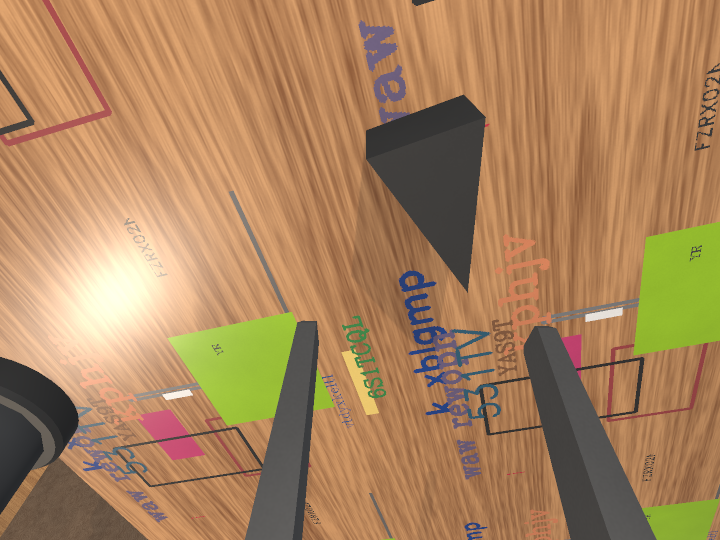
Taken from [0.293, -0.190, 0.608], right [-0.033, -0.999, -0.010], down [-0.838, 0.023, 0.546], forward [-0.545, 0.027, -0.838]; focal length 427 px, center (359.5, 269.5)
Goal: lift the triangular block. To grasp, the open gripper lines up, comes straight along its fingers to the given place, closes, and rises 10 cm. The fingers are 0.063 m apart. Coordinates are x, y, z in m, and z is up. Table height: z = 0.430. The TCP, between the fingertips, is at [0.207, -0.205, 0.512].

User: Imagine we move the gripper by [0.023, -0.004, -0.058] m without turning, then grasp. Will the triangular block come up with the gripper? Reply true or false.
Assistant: true

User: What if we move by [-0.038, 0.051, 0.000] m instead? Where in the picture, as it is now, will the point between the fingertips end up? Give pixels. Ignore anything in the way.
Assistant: [271, 418]

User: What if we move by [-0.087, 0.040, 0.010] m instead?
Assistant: [313, 519]

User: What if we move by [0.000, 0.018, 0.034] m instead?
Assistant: [362, 434]

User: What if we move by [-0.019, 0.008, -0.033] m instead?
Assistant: [389, 315]

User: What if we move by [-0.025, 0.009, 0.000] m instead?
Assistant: [393, 390]

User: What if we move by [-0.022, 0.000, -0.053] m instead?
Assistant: [406, 290]

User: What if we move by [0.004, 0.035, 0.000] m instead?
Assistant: [306, 325]

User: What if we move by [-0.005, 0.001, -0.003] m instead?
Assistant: [419, 340]
